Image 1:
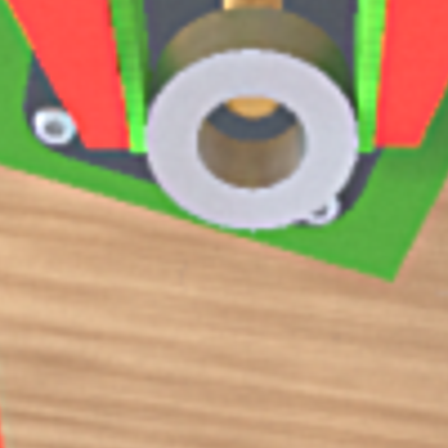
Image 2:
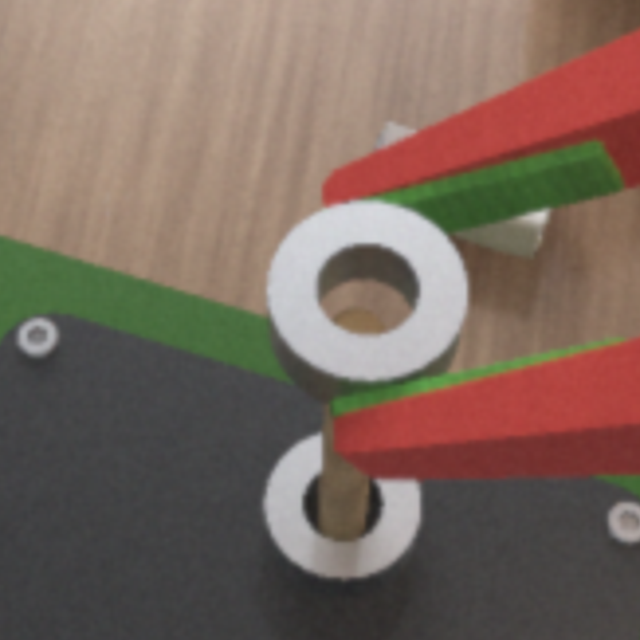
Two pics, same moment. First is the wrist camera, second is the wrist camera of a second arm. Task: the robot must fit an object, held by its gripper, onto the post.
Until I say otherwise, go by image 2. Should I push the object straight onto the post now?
Yes. It's lined up and straight, so guide it straight on.
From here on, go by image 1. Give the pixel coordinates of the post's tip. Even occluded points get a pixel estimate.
[252, 96]
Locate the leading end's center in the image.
[252, 96]
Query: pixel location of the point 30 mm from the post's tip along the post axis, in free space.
[249, 278]
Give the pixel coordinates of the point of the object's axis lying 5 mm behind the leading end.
[252, 123]
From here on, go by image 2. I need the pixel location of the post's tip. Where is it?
[356, 329]
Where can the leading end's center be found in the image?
[364, 324]
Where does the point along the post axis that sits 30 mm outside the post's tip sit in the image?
[366, 189]
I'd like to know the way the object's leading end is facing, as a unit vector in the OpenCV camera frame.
[-0.02, 0.48, 0.88]
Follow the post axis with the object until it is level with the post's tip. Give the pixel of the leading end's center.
[364, 330]
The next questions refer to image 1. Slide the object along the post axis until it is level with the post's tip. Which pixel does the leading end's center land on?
[252, 89]
